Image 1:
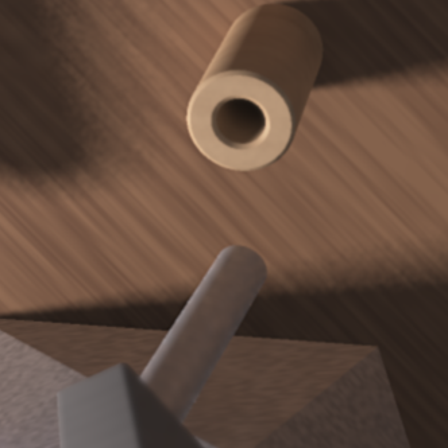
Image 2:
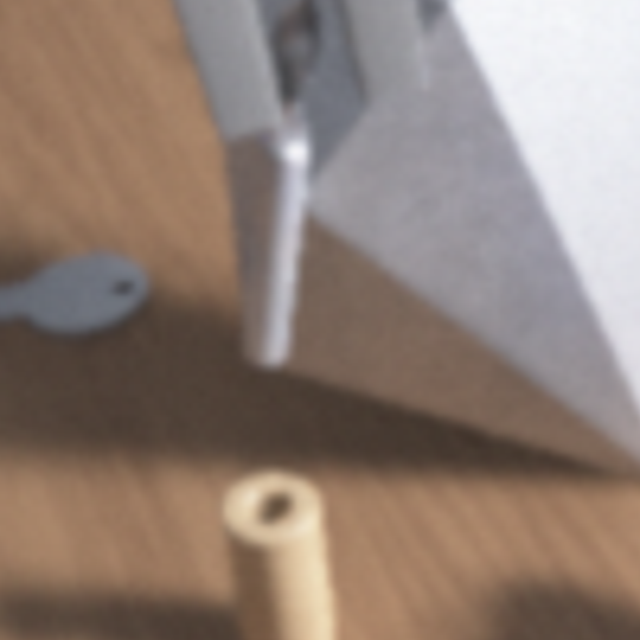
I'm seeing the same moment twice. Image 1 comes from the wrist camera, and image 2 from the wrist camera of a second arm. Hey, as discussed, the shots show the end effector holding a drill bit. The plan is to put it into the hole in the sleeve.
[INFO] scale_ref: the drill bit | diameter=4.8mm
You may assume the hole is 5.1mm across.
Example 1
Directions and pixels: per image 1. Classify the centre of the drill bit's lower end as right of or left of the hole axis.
right
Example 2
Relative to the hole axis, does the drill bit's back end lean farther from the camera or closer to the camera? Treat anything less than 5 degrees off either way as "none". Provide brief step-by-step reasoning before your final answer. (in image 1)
Leading end at (243, 264)
20 mm back along its center line: (168, 387)
If it were straight, that would be at (202, 375)
The difference has a component of 27.2 px farther from the camera
At about 9.97 px/mm, that's 27.2 / 9.97 = 2.7 mm
Its back end leans asin(2.7 / 20) = 8° that way, so its leading end points closer to the camera
So: farther
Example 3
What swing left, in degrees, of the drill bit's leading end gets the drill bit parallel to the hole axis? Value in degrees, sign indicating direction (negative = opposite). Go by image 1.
6
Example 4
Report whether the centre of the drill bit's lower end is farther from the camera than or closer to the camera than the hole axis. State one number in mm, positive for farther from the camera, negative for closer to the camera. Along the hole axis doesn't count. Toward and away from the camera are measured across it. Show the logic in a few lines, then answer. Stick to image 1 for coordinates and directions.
Image 1: leading end at (243, 264), hole at (240, 122)
Image 2: leading end at (263, 354), hole at (268, 505)
Let g be the gap along the axis, d the offset away from image 1's camera, and s the offset to the right in image 1
s ≈ 5.5 mm
In image 1 it looks 12.2 mm out along the axis: 0.41 g + 0.91 d - 0.04 s = 12.2
In image 2 it looks 16.6 mm out along the axis: 0.72 g + 0.45 d + 0.53 s = 16.6
Solving: g = 14.6 mm, d = 7.1 mm
So: 7.1
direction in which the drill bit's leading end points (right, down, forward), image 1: [0.46, -0.44, 0.77]
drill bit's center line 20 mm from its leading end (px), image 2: (278, 201)
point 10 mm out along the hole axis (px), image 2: (259, 439)
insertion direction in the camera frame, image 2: [0.00, 0.72, 0.70]
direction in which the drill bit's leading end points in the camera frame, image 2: [-0.17, 0.74, 0.66]
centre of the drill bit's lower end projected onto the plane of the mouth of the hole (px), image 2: (276, 452)
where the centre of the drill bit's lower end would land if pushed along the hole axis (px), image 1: (267, 200)
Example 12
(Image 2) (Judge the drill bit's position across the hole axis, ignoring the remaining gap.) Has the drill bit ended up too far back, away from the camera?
Yes
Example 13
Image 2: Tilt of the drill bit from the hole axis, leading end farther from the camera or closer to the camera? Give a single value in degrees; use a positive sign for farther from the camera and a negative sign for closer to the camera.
0
